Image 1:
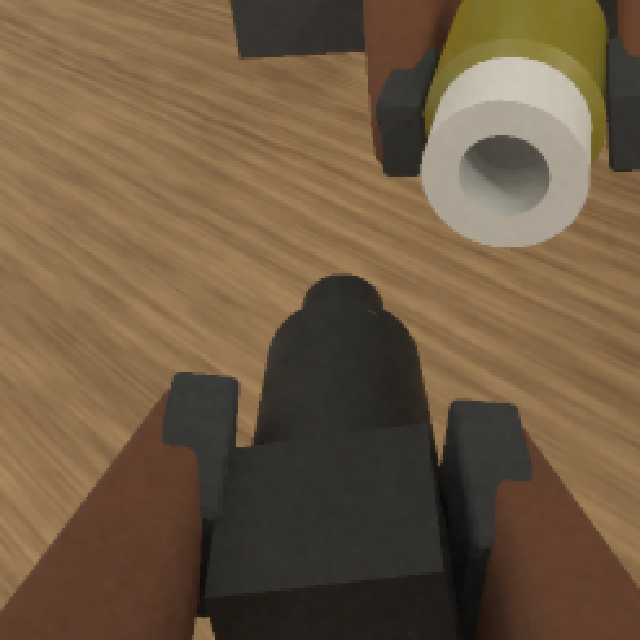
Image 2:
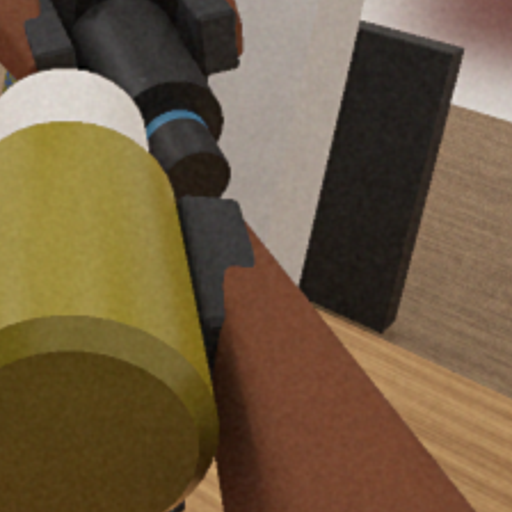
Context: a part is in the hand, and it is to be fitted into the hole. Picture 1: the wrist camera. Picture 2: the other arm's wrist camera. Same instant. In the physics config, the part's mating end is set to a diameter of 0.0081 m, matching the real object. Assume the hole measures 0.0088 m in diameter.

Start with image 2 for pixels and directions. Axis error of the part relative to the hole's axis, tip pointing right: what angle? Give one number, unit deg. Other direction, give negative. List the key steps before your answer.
Tip at x=197, y=180
30 mm back along its center line: x=123, y=50
If it were straight, that would be at x=168, y=61
The difference has a component of 43.1 px left
At about 7.34 px/mm, that's 43.1 / 7.34 = 5.9 mm
Its tail end leans asin(5.9 / 30) = 11° that way, so its tip points right
Answer: 11
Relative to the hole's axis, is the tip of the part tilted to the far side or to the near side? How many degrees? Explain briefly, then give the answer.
Tip at x=197, y=180
30 mm back along its center line: x=123, y=50
If it were straight, that would be at x=168, y=61
The difference has a component of 18.9 px to the near side
At about 6.49 px/mm, that's 18.9 / 6.49 = 2.9 mm
Its tail end leans asin(2.9 / 30) = 6° that way, so its tip points to the far side
Answer: 6 degrees to the far side
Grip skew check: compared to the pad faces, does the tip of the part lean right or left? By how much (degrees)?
0 degrees
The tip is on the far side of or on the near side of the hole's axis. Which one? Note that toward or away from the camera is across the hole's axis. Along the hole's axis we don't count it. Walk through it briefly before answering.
Image 2: tip at x=197, y=180, hole at x=64, y=140
Image 1: tip at x=342, y=308, hole at x=503, y=176
Let g be the gap along the axis, d the offset away from image 2's camera, and s the offset to the right in image 2
s ≈ 13.1 mm
In image 2 it looks -4.6 mm out along the axis: 0.51 g - 0.85 d + 0.1 s = -4.6
In image 1 it looks 15.6 mm out along the axis: 0.46 g + 0.89 d + 0.01 s = 15.6
Solving: g = 9.3 mm, d = 12.6 mm
Answer: Far side
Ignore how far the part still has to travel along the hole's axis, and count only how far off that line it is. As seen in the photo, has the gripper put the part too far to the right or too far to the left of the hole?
It has put it too far to the right.
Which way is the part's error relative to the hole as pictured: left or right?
Right
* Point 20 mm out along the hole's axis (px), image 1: x=483, y=286
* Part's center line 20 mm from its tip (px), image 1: x=343, y=429
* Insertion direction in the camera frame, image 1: [0.29, -0.43, 0.86]
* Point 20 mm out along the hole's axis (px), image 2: x=62, y=53
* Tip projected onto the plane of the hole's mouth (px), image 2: x=209, y=230
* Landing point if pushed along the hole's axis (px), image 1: x=360, y=259
